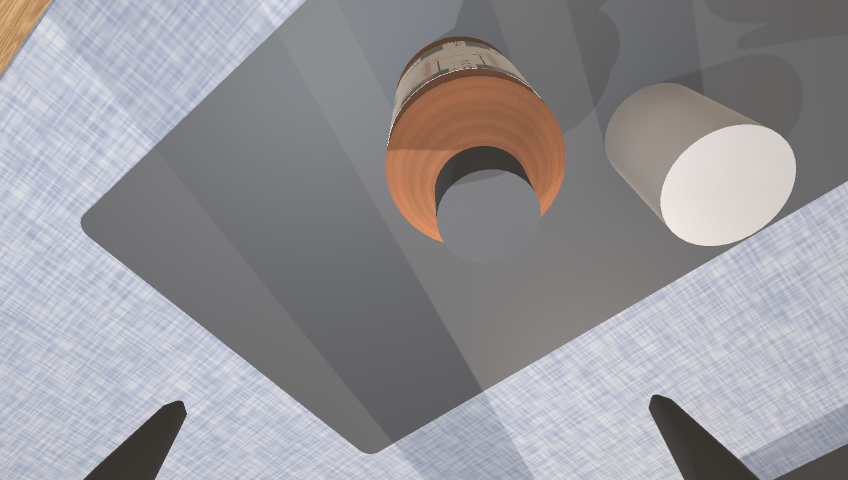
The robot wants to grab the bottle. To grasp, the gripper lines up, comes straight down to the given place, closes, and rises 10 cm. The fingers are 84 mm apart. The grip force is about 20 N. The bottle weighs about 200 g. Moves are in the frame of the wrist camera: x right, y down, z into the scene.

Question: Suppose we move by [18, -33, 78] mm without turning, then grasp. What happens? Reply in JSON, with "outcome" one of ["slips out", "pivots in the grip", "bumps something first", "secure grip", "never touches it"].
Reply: {"outcome": "slips out"}
